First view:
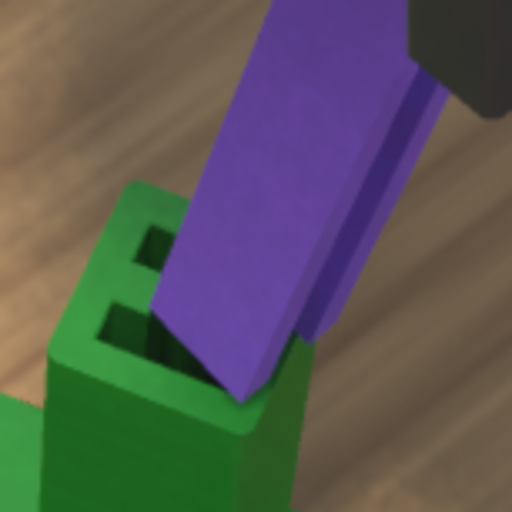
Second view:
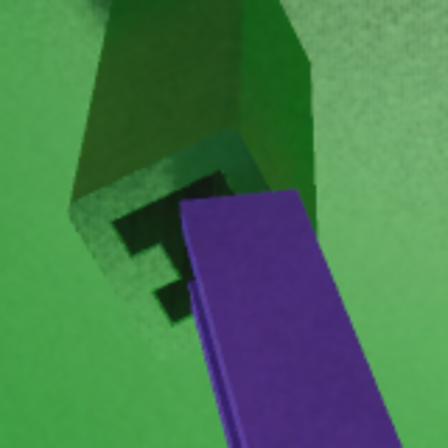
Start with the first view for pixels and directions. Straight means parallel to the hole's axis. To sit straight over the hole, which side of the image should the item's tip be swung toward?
Right

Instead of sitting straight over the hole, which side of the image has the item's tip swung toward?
Left

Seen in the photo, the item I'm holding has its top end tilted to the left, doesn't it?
No

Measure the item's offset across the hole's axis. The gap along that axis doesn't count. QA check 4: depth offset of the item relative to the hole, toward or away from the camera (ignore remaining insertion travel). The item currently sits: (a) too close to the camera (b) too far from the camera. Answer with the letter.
a

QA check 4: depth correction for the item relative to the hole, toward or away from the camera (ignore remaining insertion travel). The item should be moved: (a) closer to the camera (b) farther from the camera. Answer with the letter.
b

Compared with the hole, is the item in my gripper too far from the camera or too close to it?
It's too close to the camera.

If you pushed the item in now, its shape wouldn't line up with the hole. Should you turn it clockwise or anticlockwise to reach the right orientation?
Turn it anticlockwise.

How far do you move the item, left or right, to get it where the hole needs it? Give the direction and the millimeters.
3.5 mm left

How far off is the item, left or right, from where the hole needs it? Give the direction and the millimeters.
3.5 mm right

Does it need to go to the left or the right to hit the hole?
left

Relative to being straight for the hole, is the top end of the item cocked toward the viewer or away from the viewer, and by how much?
Toward the viewer, 4°
